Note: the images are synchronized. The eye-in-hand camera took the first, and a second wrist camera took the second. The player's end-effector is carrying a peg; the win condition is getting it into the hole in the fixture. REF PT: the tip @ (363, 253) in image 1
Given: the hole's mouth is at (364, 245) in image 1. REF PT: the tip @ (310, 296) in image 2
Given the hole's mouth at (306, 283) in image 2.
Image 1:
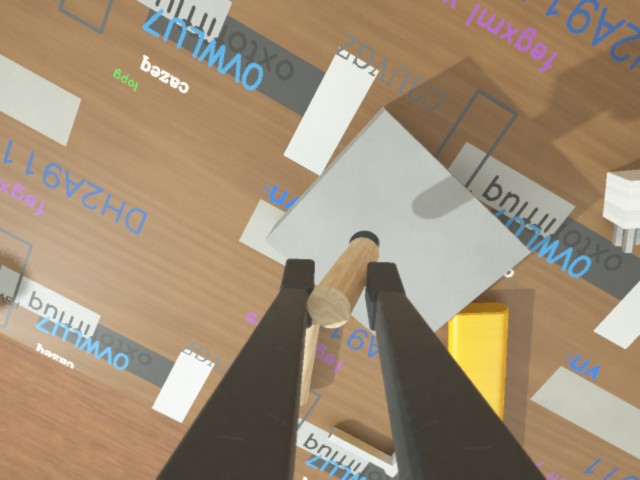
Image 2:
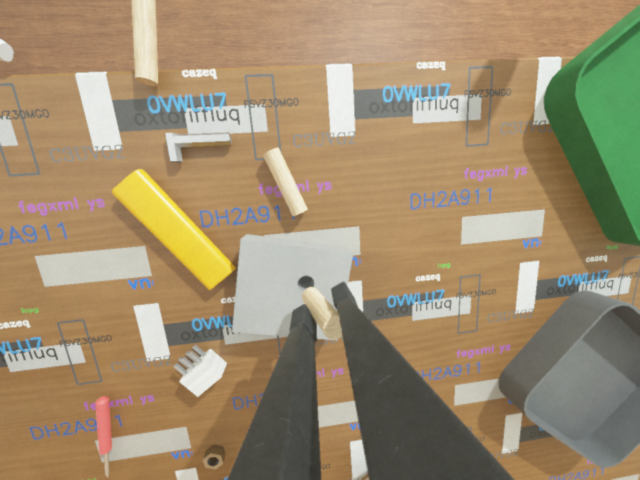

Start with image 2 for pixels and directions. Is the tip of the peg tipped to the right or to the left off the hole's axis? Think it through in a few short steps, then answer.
Tip at (310, 296)
30 mm back along its center line: (324, 313)
If it were straight, that would be at (314, 317)
The difference has a component of 10.4 px to the right
At about 1.82 px/mm, that's 10.4 / 1.82 = 5.7 mm
Its back end leans asin(5.7 / 30) = 11° that way, so its tip points to the left
=> Left
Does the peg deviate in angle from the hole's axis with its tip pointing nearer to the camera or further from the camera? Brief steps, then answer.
Tip at (310, 296)
30 mm back along its center line: (324, 313)
If it were straight, that would be at (314, 317)
The difference has a component of 2.1 px nearer to the camera
At about 1.67 px/mm, that's 2.1 / 1.67 = 1.3 mm
Its back end leans asin(1.3 / 30) = 2° that way, so its tip points further from the camera
=> Further
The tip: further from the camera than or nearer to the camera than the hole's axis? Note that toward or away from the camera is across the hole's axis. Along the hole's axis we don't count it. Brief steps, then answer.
Image 2: tip at (310, 296), hole at (306, 283)
Image 1: tip at (363, 253), hole at (364, 245)
Let g be the gap along the axis, d the offset away from image 2's camera, and s the offset to the right in image 2
s ≈ 1.9 mm
In image 2 it looks 8.7 mm out along the axis: 0.35 g + 0.94 d - 0.01 s = 8.7
In image 1 it looks 3.1 mm out along the axis: 0.35 g - 0.84 d - 0.42 s = 3.1
Solving: g = 17.6 mm, d = 2.7 mm
=> Further
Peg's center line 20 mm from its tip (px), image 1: (351, 272)
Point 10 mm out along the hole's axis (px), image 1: (364, 254)
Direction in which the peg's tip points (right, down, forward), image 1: [0.28, -0.28, 0.92]
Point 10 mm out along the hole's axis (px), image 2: (306, 288)
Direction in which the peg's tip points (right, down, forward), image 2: [-0.28, -0.12, 0.95]
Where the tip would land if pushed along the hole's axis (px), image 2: (309, 286)
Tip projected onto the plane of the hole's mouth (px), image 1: (363, 237)
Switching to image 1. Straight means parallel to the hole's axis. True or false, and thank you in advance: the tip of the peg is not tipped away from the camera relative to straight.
False
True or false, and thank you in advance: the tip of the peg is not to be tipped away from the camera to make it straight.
True
